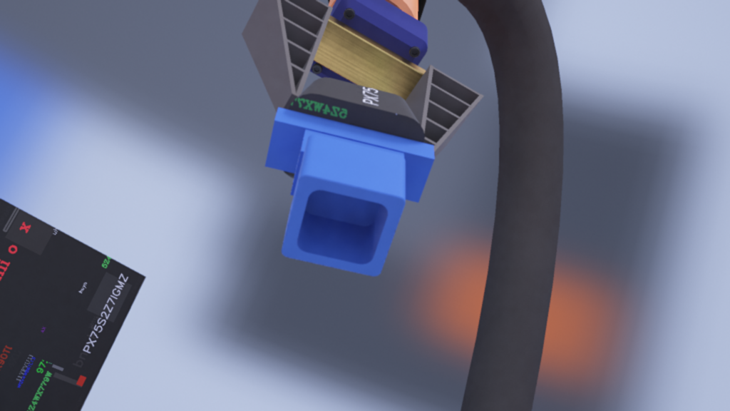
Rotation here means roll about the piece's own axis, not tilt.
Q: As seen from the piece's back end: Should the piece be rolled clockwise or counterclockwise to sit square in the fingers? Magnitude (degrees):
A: 15.6 deg counterclockwise
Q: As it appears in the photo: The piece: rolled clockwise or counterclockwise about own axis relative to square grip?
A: Counterclockwise
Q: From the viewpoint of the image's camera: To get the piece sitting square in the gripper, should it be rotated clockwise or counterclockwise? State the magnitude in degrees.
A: 15.6 deg clockwise
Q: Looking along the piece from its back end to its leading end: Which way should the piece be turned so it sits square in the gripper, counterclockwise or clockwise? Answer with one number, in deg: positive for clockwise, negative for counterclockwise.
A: -15.6
